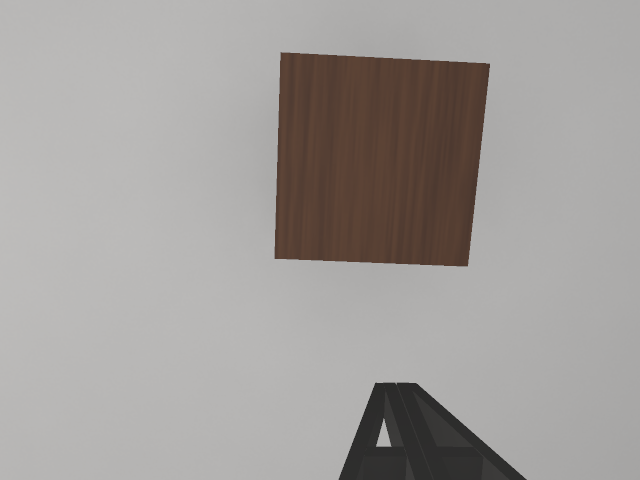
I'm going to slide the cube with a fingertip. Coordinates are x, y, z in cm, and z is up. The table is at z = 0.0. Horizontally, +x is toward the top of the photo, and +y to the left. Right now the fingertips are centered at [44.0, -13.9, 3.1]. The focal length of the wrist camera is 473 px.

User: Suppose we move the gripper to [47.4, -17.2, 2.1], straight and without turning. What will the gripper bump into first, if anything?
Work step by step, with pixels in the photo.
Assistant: Path of the gripper's tip: [395, 396] to [545, 223]
Height above the table: 3.1 cm to 2.1 cm
Nothing is in the way.
Answer: Nothing
